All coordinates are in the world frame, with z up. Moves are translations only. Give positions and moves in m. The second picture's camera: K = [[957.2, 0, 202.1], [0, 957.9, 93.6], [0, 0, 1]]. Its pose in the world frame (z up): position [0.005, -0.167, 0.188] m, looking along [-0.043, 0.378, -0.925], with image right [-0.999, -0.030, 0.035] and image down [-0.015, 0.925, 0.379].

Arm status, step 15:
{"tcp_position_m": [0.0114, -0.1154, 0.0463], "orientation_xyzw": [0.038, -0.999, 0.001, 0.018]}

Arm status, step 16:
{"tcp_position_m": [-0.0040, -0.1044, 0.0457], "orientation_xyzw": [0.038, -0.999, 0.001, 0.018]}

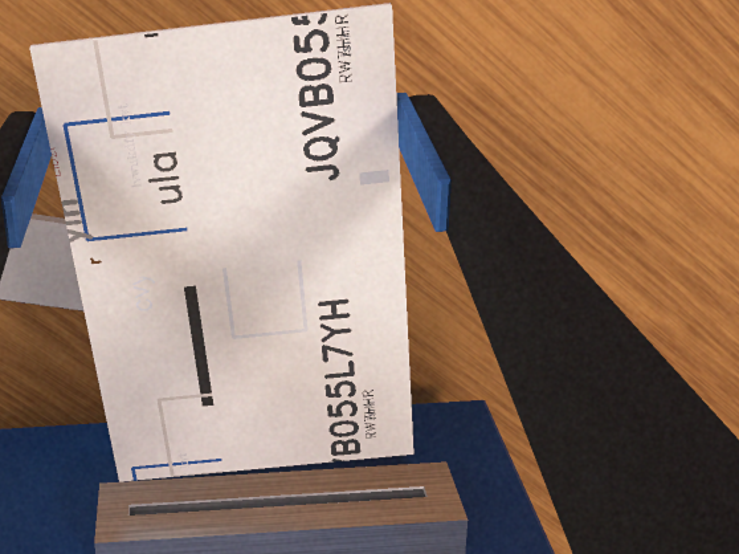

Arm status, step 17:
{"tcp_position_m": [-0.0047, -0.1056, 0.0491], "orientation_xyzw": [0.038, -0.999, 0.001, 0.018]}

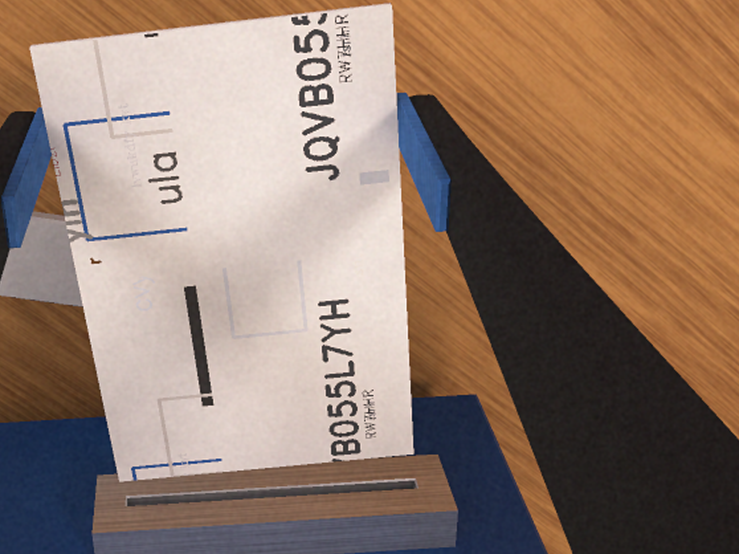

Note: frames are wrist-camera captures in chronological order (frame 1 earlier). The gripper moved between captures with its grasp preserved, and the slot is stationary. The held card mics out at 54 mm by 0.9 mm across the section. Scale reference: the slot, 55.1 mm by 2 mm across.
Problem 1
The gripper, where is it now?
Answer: [-0.0047, -0.1056, 0.0491]
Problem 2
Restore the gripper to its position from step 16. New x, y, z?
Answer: [-0.0040, -0.1044, 0.0457]
